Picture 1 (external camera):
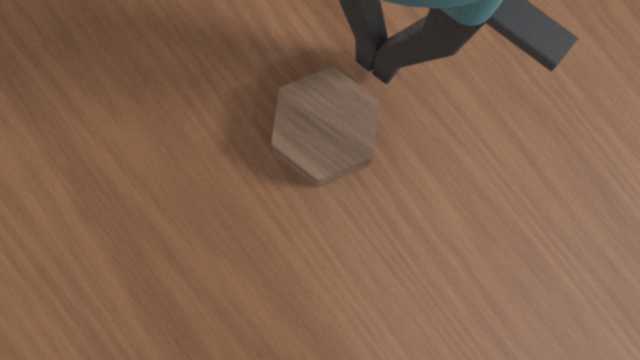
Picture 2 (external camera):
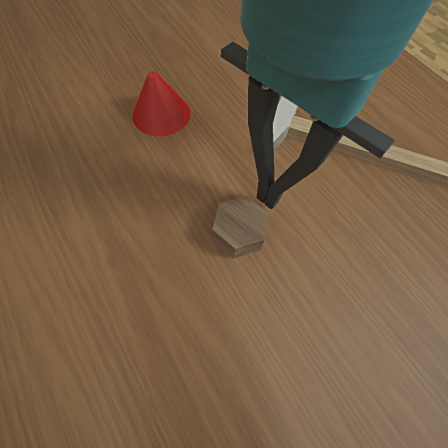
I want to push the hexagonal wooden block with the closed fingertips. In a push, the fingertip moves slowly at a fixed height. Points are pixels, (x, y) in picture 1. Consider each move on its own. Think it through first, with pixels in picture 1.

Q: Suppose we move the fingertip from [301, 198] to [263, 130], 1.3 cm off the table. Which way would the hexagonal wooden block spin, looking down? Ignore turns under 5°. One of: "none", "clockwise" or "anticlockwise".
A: Center of mass: [325, 128]
Looking along the push, its line passes 2.5 cm left of the center of mass.
Pushing on the left turns it clockwise.
Answer: clockwise

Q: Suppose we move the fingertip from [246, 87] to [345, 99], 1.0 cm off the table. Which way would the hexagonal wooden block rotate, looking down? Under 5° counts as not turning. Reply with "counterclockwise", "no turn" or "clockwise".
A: Center of mass: [325, 128]
Looking along the push, its line passes 1.5 cm left of the center of mass.
Pushing on the left turns it clockwise.
Answer: clockwise

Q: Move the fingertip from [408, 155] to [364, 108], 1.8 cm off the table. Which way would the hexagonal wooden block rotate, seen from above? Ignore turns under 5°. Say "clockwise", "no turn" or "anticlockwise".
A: Center of mass: [325, 128]
Looking along the push, its line passes 1.9 cm right of the center of mass.
Pushing on the right turns it counterclockwise.
Answer: anticlockwise

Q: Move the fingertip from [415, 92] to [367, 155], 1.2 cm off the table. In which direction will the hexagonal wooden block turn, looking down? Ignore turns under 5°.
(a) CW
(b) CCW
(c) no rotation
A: Center of mass: [325, 128]
Looking along the push, its line passes 2.3 cm left of the center of mass.
Pushing on the left turns it clockwise.
Answer: a

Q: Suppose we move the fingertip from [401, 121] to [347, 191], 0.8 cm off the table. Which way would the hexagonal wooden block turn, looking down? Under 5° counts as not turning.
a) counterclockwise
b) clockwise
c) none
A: Center of mass: [325, 128]
Looking along the push, its line passes 2.6 cm left of the center of mass.
Pushing on the left turns it clockwise.
Answer: b
